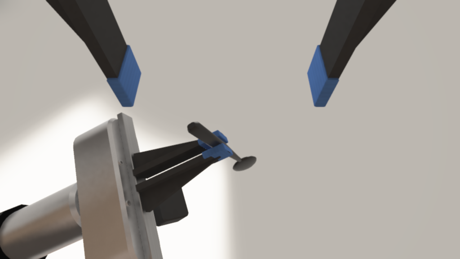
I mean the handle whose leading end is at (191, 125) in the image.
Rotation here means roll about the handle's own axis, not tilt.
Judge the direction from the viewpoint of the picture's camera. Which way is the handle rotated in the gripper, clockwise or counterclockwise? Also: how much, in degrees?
counterclockwise, 7°

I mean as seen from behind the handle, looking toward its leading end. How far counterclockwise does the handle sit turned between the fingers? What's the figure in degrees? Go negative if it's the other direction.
-7
